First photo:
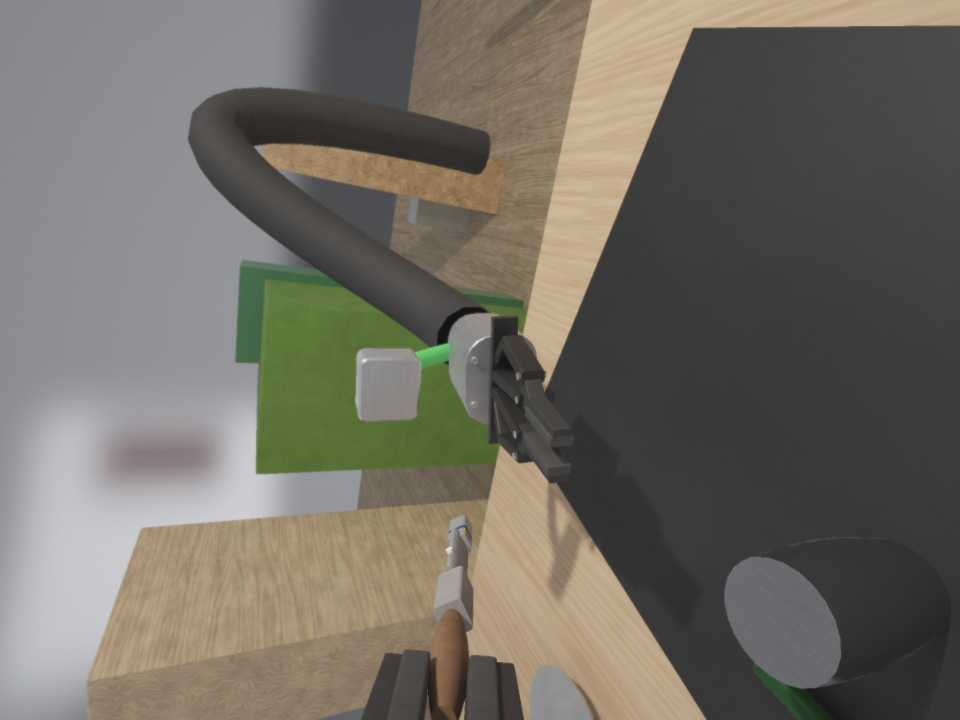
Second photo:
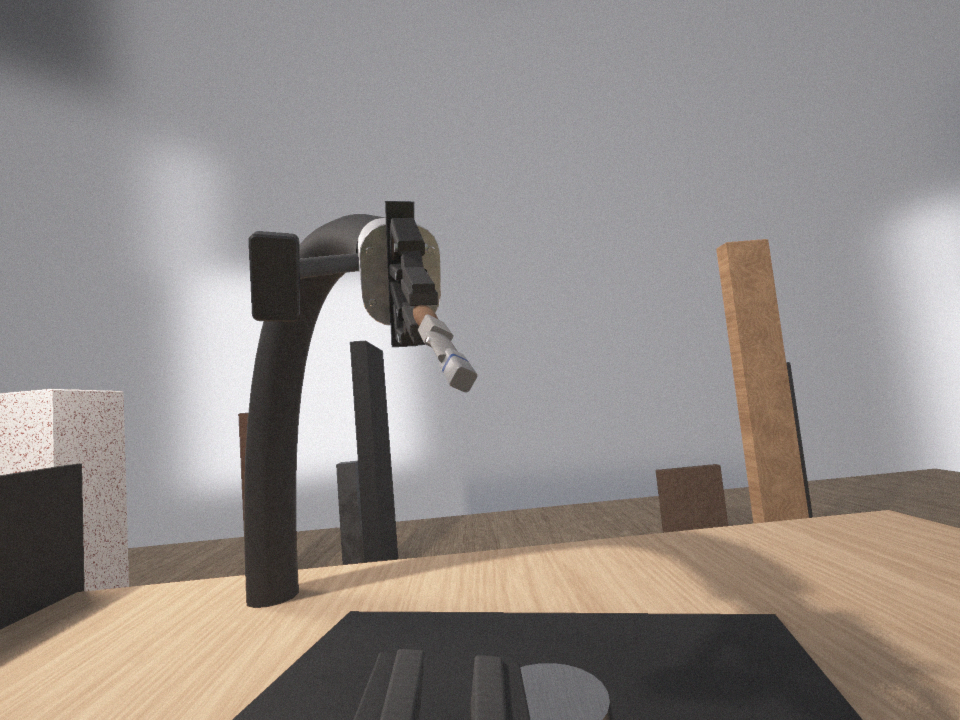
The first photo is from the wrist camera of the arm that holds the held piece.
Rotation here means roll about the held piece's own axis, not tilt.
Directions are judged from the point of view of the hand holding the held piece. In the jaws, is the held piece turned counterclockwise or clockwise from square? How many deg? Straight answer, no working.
counterclockwise, 29°

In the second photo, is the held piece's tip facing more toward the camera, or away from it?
toward

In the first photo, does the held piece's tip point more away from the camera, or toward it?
away

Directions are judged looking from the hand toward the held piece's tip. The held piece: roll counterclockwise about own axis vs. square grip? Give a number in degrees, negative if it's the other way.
29
